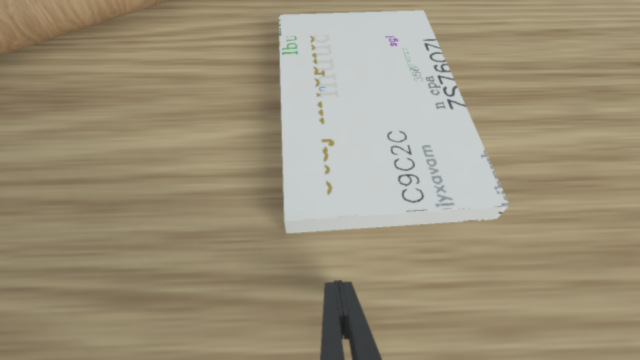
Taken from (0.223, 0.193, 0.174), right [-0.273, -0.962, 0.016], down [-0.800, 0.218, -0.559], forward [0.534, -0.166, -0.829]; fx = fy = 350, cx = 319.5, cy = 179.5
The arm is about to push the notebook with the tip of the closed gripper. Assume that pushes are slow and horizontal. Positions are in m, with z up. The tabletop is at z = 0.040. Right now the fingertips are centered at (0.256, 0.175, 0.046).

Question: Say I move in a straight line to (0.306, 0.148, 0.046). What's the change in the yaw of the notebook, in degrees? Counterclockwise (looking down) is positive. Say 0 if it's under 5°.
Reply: 0

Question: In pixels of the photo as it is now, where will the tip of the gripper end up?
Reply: (361, 167)
